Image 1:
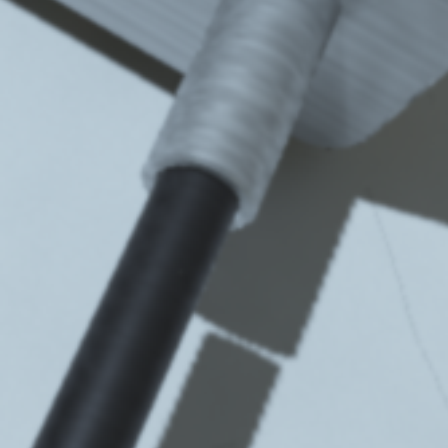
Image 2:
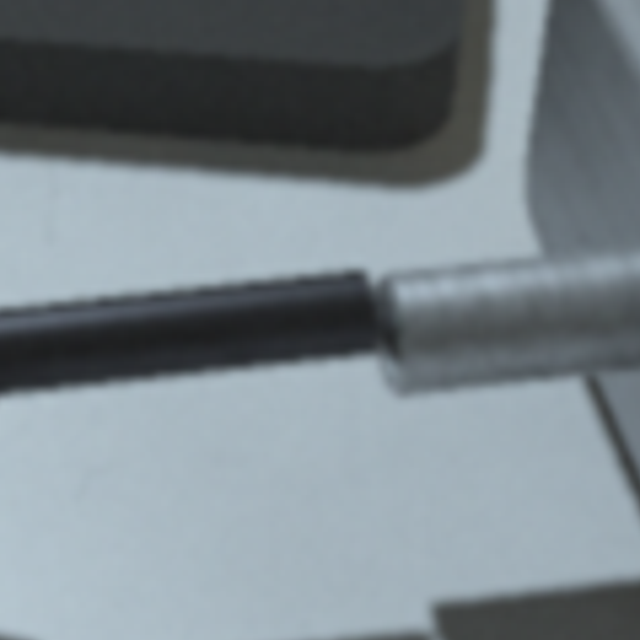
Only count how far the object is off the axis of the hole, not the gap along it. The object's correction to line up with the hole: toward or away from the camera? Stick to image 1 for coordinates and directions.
Away
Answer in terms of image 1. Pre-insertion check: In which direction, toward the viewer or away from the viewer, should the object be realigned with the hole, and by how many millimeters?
Away from the viewer, 2.8 mm
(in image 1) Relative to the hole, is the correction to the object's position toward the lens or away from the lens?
Away from the lens
